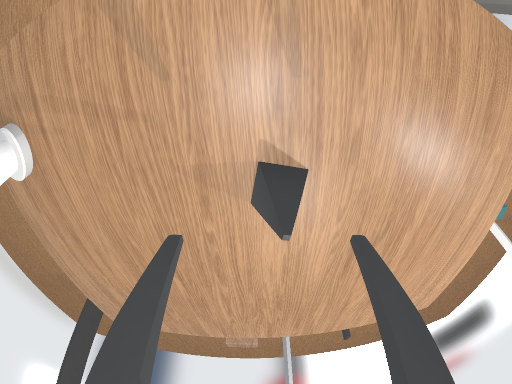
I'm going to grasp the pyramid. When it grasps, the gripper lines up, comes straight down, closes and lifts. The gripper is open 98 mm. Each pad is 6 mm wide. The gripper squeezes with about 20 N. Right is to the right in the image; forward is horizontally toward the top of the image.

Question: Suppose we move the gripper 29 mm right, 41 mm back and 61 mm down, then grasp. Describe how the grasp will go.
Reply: It's held firmly, and lifts cleanly.

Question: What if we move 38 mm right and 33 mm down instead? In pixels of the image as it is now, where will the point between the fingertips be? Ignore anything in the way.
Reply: [322, 203]

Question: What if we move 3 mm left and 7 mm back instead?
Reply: [263, 249]

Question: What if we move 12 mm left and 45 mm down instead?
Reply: [249, 193]

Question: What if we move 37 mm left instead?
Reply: [202, 239]

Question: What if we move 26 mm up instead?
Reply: [271, 279]

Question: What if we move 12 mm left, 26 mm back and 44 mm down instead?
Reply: [249, 222]

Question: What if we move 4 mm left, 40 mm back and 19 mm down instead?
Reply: [259, 259]

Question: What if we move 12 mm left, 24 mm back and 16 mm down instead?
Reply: [248, 246]
